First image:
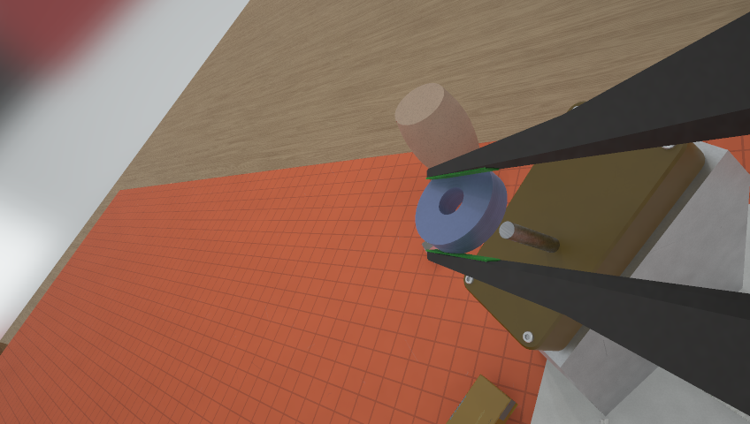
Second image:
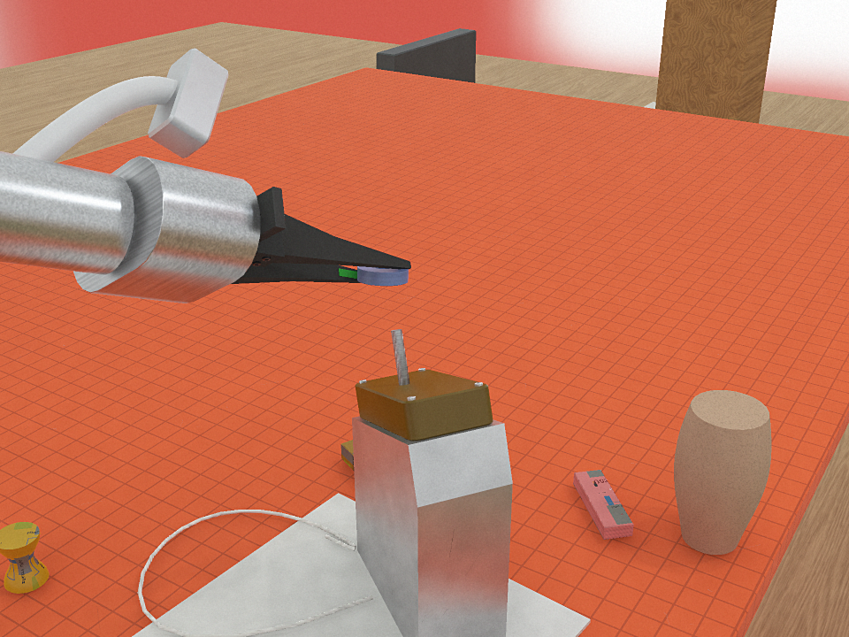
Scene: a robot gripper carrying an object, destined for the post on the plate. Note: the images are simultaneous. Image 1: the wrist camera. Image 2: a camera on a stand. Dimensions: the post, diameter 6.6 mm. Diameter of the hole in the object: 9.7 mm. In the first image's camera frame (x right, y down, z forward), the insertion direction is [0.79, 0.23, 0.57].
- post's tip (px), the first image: [506, 229]
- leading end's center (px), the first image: [466, 212]
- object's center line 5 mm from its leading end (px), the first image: [456, 205]
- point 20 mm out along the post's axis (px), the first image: [472, 218]
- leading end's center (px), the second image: [382, 280]
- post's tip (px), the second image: [396, 330]
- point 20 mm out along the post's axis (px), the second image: [391, 296]
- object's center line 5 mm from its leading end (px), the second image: [382, 272]
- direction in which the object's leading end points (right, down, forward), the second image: [-0.04, 0.97, 0.24]
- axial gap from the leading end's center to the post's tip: 30.1 mm
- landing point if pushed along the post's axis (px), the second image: [390, 331]
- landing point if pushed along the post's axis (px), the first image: [519, 230]
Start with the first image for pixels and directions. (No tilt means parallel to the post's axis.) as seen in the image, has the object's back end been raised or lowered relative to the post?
it's been raised.
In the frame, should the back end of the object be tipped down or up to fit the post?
down
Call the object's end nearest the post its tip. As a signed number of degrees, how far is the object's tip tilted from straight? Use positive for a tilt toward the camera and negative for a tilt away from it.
+4°
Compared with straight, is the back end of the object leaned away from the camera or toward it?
Away from the camera
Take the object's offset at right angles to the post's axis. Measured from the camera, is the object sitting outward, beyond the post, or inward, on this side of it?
Inward
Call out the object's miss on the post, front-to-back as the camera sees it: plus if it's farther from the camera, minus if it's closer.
-5.3 mm
